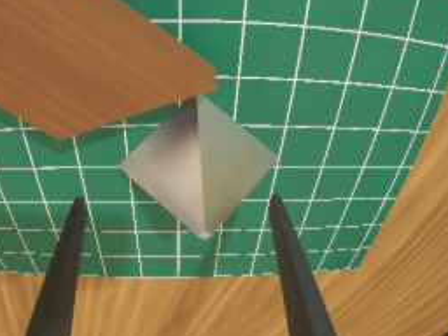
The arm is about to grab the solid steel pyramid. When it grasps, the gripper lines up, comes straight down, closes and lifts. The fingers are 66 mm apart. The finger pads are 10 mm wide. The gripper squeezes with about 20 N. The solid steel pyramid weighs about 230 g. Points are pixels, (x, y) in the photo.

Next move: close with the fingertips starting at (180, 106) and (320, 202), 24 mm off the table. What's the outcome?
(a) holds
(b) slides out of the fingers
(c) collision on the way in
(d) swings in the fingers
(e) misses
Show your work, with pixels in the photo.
Way in: clear.
Between the pads: nothing. They close 13 mm to the side of it.
Answer: e
